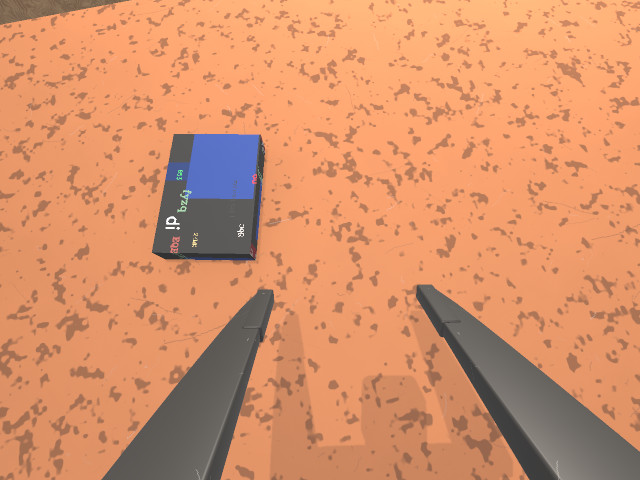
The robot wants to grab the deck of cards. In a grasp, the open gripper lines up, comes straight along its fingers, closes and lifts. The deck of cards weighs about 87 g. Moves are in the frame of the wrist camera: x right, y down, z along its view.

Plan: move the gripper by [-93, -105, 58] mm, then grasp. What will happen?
The fingers miss it, and close on air.

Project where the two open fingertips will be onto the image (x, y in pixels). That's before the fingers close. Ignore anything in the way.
[151, 129] and [255, 125]

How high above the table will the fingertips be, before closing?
34 mm
